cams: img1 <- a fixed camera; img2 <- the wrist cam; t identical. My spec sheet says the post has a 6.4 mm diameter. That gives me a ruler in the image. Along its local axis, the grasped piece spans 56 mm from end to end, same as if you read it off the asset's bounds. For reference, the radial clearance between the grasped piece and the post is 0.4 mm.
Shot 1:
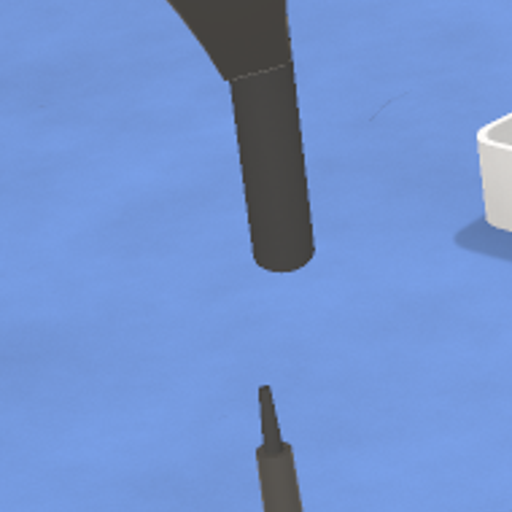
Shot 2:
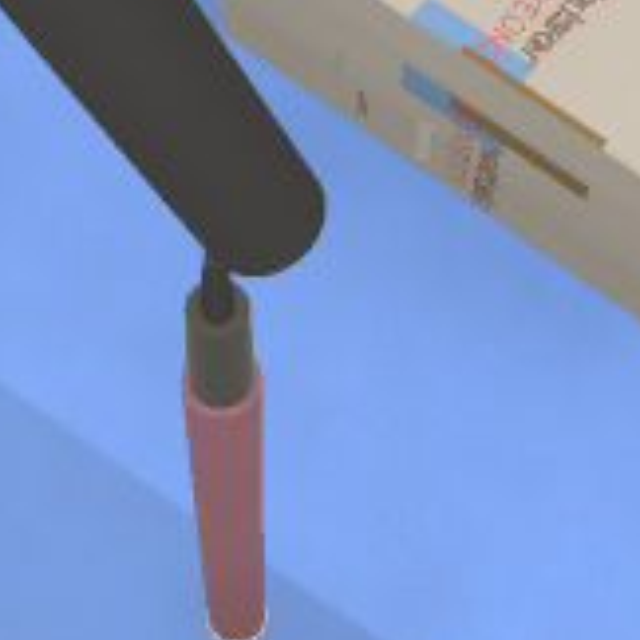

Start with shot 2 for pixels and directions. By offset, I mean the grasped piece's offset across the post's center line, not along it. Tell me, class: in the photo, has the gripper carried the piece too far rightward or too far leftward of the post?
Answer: It has carried it too far rightward.
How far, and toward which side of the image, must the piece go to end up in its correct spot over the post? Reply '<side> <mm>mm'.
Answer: left 3.9mm
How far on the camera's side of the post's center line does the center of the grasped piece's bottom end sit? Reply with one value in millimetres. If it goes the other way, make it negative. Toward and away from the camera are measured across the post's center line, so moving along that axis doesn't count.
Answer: 6.5
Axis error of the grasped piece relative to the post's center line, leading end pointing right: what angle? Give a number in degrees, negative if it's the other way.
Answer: 19
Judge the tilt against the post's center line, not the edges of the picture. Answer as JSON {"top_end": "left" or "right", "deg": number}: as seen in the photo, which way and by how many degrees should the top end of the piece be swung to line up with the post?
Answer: {"top_end": "right", "deg": 19}
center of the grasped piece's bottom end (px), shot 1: (284, 253)
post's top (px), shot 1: (264, 388)
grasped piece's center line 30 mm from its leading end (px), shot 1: (264, 99)
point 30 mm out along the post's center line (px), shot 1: (236, 208)
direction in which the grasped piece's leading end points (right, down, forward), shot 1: [0.08, 0.70, 0.71]
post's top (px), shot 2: (215, 255)
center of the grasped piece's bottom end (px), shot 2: (265, 218)
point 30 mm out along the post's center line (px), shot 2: (207, 71)
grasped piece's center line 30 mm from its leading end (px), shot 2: (104, 9)
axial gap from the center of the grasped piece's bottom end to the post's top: 19.8 mm
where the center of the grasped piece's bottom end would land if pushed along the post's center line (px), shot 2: (264, 327)
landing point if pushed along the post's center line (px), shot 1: (301, 370)
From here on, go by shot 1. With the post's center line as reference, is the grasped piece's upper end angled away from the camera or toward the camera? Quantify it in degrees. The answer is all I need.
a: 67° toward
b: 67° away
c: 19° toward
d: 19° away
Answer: c
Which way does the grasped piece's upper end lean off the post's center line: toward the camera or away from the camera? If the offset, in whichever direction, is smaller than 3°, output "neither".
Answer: toward
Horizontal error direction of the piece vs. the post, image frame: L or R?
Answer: R
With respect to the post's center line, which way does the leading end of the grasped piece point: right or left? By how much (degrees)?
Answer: left, 1°
